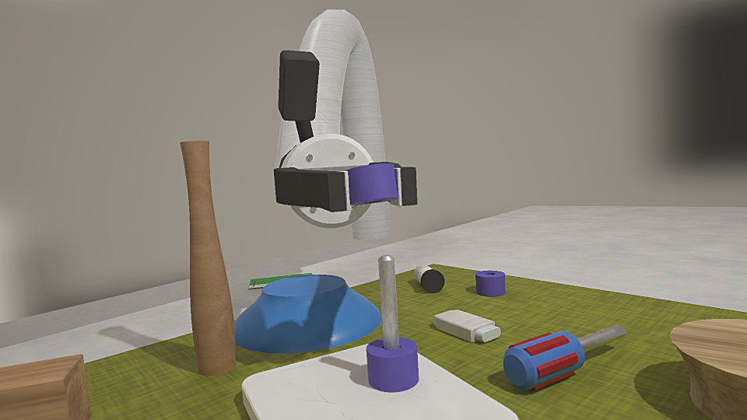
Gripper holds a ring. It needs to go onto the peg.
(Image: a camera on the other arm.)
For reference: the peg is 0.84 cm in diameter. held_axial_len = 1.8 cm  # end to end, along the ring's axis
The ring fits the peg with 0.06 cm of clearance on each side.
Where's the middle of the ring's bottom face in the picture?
(373, 201)
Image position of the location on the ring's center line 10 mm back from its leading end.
(370, 183)
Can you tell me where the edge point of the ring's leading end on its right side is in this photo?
(398, 198)
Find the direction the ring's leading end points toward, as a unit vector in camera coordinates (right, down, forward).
[0.14, 0.99, -0.04]
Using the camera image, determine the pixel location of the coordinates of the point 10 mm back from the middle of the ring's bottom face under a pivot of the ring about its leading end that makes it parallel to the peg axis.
(372, 183)
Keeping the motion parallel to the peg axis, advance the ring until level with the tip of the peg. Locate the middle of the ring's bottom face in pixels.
(376, 251)
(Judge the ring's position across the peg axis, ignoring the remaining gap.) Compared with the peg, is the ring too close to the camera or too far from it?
Too far
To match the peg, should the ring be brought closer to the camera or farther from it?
Closer
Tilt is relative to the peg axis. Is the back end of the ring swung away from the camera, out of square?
Yes
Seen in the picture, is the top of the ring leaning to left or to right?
left
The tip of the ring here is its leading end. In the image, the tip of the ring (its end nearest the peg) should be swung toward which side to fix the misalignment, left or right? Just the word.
left
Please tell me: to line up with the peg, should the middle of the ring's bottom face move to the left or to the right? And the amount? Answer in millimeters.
4.9 mm right
